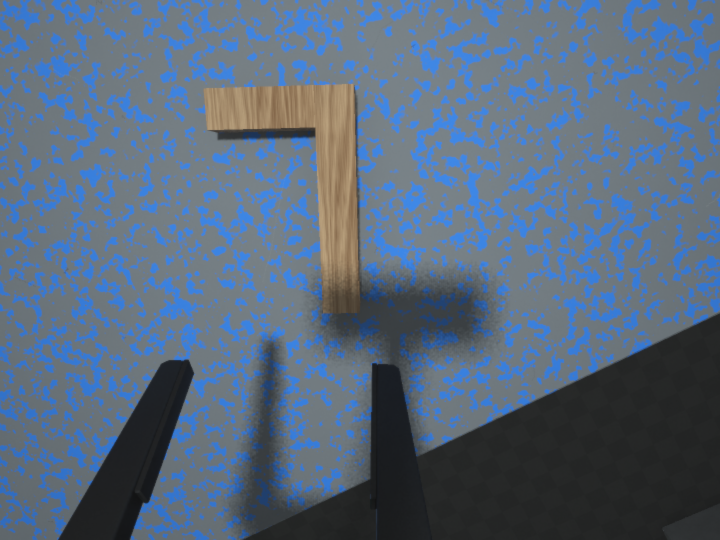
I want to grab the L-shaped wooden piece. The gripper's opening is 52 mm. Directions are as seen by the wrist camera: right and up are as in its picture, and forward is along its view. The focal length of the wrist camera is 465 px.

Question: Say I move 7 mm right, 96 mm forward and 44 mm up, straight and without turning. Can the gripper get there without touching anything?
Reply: Yes

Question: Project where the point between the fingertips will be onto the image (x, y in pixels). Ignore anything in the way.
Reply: (328, 238)

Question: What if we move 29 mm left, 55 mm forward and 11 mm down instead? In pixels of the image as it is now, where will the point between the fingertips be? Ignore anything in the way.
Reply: (231, 367)

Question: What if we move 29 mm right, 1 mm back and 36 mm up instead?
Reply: (383, 240)

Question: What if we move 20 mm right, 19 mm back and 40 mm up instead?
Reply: (348, 221)

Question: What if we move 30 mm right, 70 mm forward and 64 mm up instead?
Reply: (377, 187)

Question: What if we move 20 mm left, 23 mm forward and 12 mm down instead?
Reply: (232, 387)

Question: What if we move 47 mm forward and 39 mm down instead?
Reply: (301, 442)

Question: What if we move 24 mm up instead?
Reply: (281, 285)

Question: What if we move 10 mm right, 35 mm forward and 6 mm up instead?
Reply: (326, 331)
